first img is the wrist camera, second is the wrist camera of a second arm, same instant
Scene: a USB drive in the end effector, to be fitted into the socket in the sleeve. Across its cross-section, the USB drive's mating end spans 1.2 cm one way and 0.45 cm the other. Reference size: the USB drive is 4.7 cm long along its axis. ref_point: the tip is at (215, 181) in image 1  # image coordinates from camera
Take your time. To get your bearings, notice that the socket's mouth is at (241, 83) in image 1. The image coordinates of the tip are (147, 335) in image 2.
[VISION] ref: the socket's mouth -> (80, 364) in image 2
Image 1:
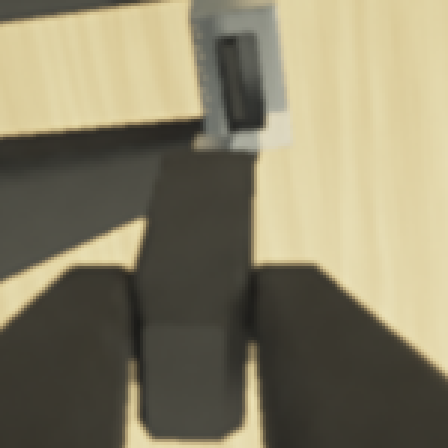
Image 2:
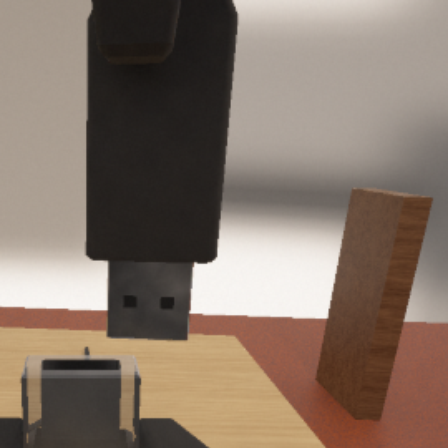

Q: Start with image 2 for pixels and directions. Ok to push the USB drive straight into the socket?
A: No. Tilt the USB drive's rear end 2 deg to the far side, pivoting on its tip. Turn it 8 deg counterclockwise, as seen from its rear end. Shift the USB drive 10.2 mm left and 3.9 mm to the far side. Then push it straight in.
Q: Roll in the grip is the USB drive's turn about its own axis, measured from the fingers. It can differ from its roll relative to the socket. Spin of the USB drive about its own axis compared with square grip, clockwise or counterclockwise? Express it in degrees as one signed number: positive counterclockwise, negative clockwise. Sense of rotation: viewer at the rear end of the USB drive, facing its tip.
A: 0
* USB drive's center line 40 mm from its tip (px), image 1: (191, 345)
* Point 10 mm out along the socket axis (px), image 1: (241, 109)
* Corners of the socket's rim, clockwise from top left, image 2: (41, 359), (119, 359), (121, 370), (40, 370)
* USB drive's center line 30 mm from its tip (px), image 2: (157, 117)
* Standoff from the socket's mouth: 6.1 mm
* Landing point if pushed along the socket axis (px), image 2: (145, 374)
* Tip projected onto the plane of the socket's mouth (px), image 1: (216, 163)
